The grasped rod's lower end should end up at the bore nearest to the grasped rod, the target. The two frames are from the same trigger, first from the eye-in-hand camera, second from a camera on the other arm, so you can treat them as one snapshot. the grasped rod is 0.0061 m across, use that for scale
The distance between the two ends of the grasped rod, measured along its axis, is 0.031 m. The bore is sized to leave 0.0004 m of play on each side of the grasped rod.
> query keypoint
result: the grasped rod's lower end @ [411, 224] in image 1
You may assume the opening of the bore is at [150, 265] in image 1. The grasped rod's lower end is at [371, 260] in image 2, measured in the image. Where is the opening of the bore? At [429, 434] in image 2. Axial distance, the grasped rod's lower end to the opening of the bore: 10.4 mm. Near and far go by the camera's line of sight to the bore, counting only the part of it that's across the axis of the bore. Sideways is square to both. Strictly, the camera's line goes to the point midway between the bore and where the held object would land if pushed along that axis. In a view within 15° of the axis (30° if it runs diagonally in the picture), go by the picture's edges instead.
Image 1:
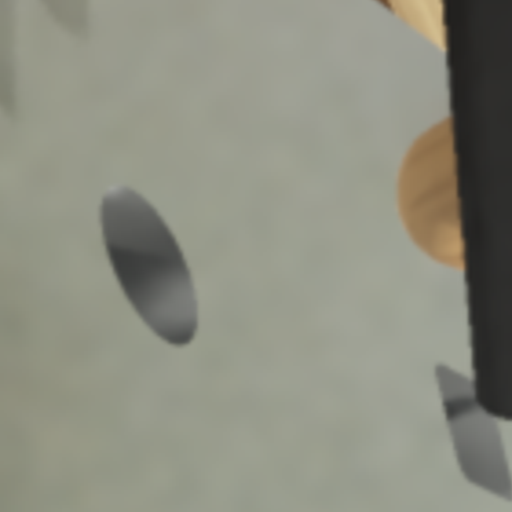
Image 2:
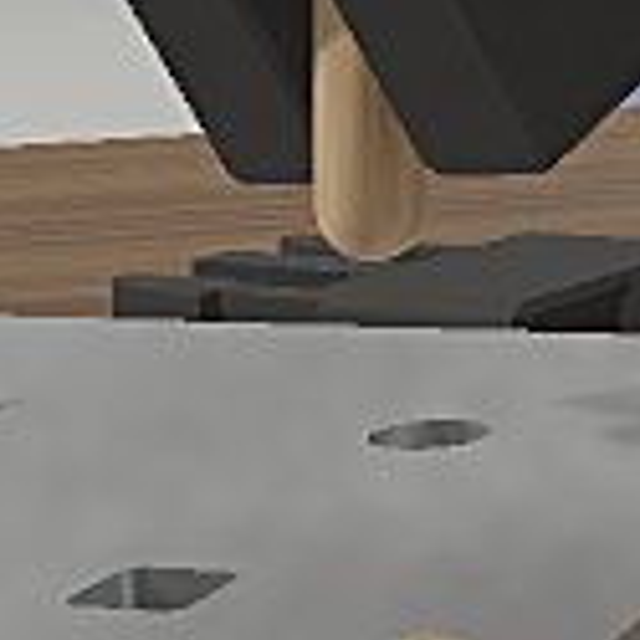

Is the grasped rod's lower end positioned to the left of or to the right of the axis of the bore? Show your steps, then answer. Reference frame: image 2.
Tip at [371, 260], bore at [429, 434]
Gap along the axis ≈ 10.4 mm
Pushed straight in, it lands at [382, 446]
Its miss has a component of 47.8 px left
Scale that way ≈ 18.28 px/mm
Offset = 47.8 / 18.28 = 2.6 mm
So: left
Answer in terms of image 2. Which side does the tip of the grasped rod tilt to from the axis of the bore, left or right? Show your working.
Tip at [371, 260]
10 mm back along its center line: [371, 76]
If it were straight, that would be at [361, 77]
The difference has a component of 10.7 px right
At about 18.74 px/mm, that's 10.7 / 18.74 = 0.6 mm
Its rear end leans asin(0.6 / 10) = 3° that way, so its tip points left
So: left
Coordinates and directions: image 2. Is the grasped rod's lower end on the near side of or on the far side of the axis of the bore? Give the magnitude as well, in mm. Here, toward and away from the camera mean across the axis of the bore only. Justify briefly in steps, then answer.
Image 2: tip at [371, 260], bore at [429, 434]
Image 1: tip at [411, 224], bore at [150, 265]
Let g be the gap along the axis, d the offset away from image 2's camera, and s the offset to the right in image 2
s ≈ -2.6 mm
In image 2 it looks 9.6 mm out along the axis: 0.97 g + 0.23 d = 9.6
In image 1 it looks 10.3 mm out along the axis: 0.91 g - 0.42 d = 10.3
Solving: g = 10.4 mm, d = -2.0 mm
So: near side, 2.0 mm
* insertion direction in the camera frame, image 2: [0.03, 0.99, 0.14]
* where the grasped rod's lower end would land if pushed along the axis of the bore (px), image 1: [197, 316]
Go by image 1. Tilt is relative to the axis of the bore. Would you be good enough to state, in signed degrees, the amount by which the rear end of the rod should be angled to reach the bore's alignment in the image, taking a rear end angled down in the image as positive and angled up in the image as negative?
+3°
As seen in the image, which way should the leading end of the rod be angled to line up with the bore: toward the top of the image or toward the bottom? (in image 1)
top
